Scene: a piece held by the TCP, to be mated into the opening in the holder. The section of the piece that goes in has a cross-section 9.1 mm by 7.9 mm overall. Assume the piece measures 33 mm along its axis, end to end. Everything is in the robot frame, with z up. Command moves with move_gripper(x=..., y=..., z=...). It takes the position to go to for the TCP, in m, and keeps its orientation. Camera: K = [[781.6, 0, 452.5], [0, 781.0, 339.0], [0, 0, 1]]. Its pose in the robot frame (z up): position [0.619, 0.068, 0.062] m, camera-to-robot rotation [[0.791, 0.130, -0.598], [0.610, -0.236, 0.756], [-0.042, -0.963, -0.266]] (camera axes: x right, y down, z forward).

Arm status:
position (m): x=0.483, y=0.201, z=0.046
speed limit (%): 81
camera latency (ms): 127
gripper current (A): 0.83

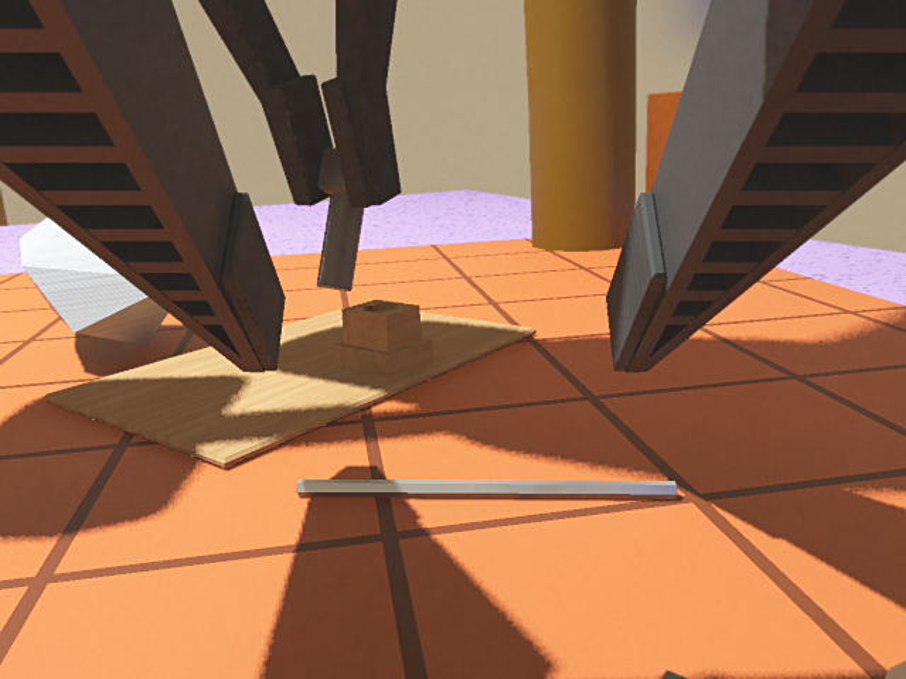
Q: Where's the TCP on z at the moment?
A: 0.046 m
